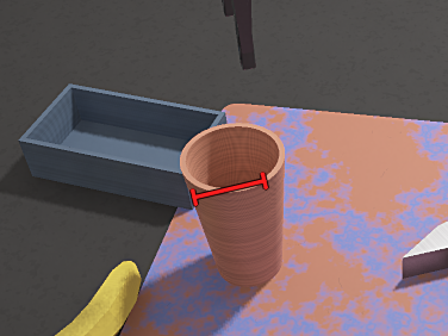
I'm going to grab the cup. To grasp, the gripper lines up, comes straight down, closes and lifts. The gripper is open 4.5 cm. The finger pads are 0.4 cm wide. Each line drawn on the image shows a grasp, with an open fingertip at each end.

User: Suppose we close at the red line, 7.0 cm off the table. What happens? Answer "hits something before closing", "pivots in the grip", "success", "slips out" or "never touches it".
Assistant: hits something before closing
